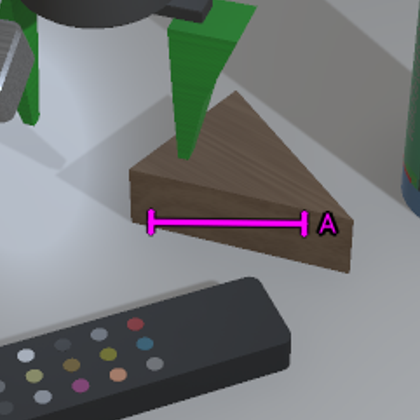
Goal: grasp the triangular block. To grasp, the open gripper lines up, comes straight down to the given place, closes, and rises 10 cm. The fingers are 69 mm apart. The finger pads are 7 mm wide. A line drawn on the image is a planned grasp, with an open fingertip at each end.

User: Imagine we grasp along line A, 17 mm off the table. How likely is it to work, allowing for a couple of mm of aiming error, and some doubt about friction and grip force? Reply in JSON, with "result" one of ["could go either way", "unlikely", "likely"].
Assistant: {"result": "unlikely"}
